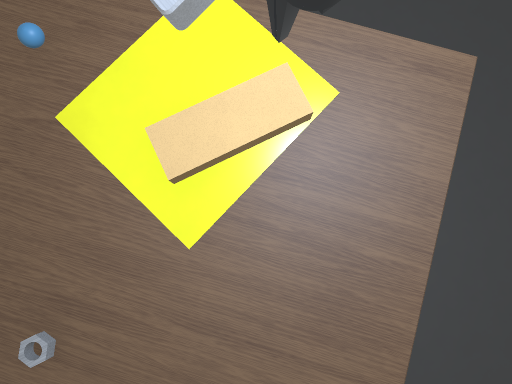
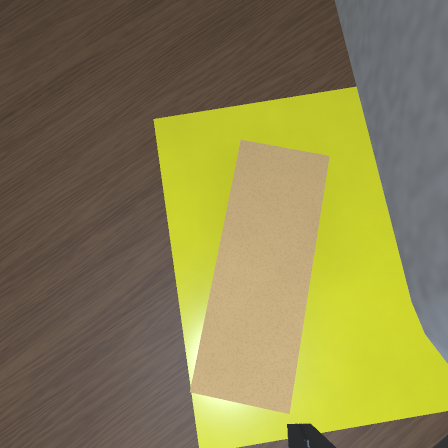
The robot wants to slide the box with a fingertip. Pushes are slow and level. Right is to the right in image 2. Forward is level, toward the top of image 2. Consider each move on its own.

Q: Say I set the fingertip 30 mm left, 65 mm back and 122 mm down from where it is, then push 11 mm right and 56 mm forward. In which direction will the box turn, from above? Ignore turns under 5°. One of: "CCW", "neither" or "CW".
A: neither

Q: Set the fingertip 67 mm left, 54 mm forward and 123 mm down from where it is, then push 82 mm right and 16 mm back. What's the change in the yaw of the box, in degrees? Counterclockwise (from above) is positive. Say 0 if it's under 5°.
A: 34

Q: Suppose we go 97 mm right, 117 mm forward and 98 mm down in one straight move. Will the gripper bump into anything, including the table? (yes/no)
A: no

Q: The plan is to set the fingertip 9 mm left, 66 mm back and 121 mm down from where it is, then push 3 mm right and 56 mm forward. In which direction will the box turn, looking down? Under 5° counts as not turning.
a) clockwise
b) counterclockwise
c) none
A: c

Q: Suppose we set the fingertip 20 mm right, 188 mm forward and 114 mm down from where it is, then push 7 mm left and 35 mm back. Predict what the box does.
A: It slides along with almost no turn.
